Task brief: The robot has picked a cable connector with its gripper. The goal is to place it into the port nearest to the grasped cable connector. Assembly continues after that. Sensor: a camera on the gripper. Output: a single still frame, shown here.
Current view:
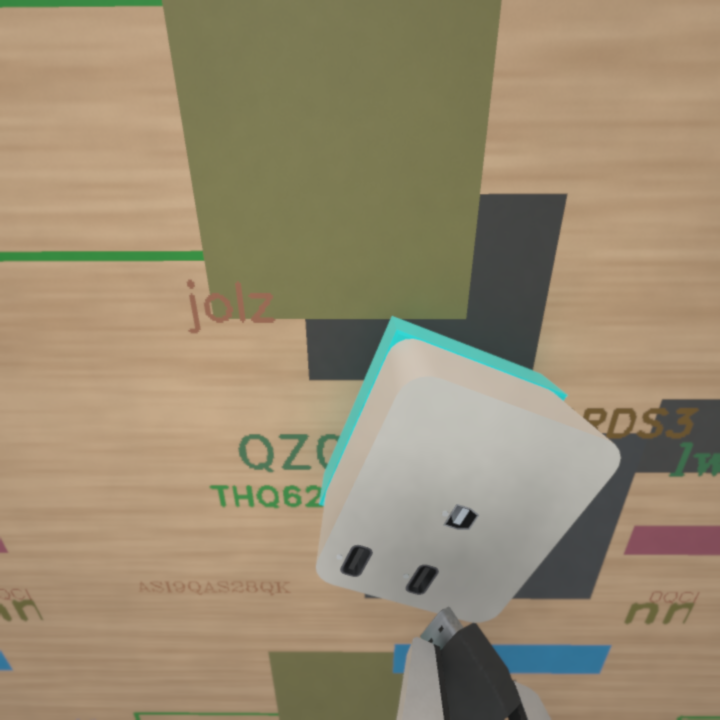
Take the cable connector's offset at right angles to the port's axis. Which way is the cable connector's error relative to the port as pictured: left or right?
Right

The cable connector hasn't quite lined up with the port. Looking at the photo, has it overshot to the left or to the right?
It has overshot to the right.

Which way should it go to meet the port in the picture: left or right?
Left

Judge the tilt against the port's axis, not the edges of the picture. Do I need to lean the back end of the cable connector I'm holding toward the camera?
Yes.

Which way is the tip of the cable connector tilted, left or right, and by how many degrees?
Left, 27 degrees

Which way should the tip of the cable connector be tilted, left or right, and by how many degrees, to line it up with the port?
Right, 27 degrees

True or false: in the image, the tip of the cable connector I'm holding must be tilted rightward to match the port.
True
